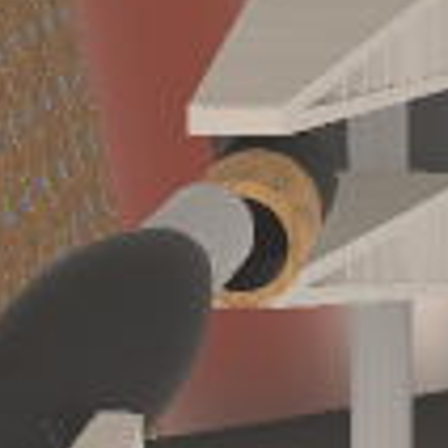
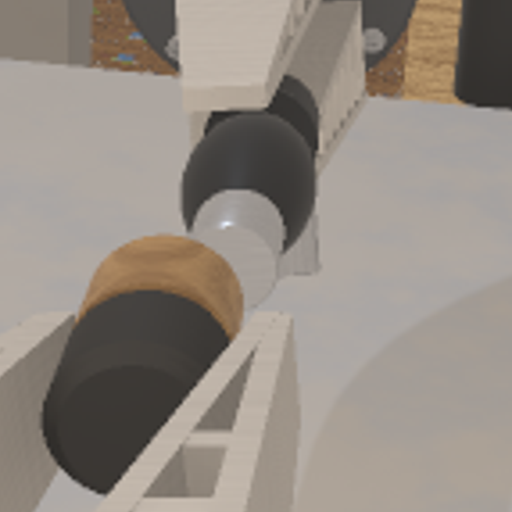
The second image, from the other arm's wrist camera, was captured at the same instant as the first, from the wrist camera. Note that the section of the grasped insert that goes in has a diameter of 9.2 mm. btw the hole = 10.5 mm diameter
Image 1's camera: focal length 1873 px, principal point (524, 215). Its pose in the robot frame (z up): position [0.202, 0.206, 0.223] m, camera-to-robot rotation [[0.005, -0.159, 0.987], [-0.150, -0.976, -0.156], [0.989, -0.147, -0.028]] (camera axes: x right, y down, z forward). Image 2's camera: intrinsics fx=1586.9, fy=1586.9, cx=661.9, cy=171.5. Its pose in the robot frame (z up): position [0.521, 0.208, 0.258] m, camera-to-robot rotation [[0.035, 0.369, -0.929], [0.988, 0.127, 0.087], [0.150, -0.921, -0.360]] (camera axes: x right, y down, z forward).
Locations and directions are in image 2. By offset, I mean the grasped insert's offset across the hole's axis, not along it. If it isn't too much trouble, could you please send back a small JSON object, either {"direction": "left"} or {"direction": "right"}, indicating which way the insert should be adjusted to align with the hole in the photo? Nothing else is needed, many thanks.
{"direction": "left"}

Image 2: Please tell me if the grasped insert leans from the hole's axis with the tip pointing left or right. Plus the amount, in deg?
Left, 1.3°

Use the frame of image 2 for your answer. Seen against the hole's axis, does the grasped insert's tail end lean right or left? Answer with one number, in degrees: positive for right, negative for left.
+1.3

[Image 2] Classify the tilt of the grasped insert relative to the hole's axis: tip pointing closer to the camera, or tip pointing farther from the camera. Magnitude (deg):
Closer, 4.3°

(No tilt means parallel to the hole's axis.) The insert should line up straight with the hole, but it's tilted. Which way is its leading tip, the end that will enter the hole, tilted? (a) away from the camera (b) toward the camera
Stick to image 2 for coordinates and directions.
b
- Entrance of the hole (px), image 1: (238, 244)
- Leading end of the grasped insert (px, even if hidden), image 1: (209, 227)
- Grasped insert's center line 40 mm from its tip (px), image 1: (58, 389)
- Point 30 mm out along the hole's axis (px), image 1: (170, 355)
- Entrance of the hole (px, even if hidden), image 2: (165, 305)
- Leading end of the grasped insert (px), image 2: (229, 269)
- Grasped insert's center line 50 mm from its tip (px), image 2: (258, 150)
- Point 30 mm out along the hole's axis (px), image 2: (194, 195)
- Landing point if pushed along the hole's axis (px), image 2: (222, 308)
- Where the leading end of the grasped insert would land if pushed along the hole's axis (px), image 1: (229, 198)
